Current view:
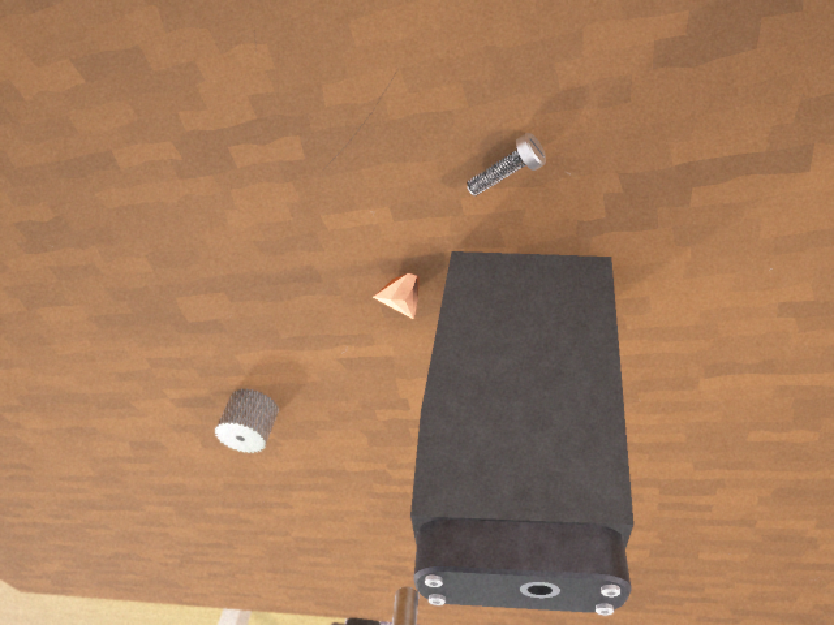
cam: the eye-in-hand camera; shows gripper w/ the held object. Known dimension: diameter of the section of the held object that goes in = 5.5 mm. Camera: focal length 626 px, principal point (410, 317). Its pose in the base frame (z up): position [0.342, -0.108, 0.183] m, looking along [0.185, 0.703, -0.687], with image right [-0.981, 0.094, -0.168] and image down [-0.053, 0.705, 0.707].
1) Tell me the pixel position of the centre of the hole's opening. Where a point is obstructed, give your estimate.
(539, 589)
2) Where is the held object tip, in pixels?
(407, 591)
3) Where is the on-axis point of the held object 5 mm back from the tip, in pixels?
(405, 611)
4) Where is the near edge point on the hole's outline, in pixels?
(540, 584)
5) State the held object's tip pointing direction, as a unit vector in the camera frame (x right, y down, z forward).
[0.09, -0.55, 0.83]
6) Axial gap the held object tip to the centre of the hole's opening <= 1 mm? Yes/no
No
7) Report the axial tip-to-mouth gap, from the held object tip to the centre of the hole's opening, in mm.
6.6 mm
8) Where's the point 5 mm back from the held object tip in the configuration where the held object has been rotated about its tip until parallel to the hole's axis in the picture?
(405, 613)
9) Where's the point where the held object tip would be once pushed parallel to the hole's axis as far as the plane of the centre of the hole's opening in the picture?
(410, 563)
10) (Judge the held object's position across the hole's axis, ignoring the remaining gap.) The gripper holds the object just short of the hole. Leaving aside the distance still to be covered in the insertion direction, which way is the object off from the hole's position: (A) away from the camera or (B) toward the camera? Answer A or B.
B
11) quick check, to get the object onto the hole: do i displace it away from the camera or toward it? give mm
away from the camera, 10.8 mm
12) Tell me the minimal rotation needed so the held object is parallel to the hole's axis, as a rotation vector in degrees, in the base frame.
[-11, 1, -1]
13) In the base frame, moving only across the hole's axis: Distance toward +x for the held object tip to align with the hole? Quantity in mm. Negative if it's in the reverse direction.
-31.3
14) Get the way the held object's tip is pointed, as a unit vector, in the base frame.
[0.09, 0.20, -0.98]
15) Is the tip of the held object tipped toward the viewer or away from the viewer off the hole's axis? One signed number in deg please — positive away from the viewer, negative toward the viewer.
+11
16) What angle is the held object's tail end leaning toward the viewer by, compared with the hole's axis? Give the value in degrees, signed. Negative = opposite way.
+11
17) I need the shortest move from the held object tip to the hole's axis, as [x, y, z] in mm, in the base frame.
[-31.3, 11.7, -2.4]
